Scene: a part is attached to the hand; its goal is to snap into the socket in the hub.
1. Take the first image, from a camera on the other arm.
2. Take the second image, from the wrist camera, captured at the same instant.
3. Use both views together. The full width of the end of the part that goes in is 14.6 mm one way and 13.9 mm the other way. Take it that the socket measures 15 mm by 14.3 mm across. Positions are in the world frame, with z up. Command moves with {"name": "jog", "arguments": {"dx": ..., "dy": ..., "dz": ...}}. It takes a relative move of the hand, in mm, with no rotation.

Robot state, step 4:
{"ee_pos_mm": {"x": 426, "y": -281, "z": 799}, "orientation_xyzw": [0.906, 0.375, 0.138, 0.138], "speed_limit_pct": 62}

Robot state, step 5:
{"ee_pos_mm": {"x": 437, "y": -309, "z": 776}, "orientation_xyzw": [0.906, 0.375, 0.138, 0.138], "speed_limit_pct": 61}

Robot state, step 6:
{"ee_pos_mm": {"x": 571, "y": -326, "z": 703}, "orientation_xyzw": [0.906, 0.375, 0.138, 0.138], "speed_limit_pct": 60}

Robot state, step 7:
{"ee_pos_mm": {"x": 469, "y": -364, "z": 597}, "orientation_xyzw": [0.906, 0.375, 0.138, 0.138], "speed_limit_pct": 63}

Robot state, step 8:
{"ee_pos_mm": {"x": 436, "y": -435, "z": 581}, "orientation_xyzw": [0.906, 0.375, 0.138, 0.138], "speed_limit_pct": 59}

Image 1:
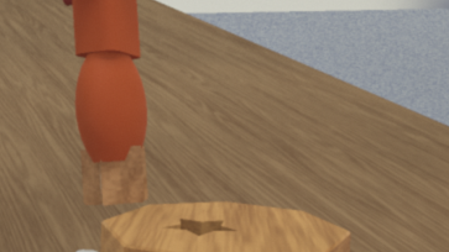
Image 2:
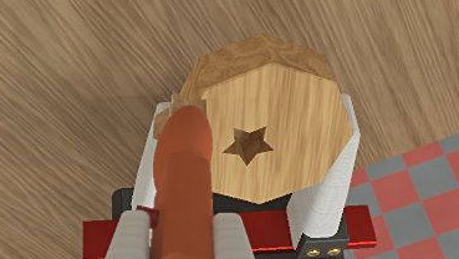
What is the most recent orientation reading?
[0.906, 0.375, 0.138, 0.138]

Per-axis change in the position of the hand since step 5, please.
{"x": -1, "y": -126, "z": -195}

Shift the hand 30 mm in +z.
{"name": "jog", "arguments": {"dx": 0, "dy": 0, "dz": 30}}
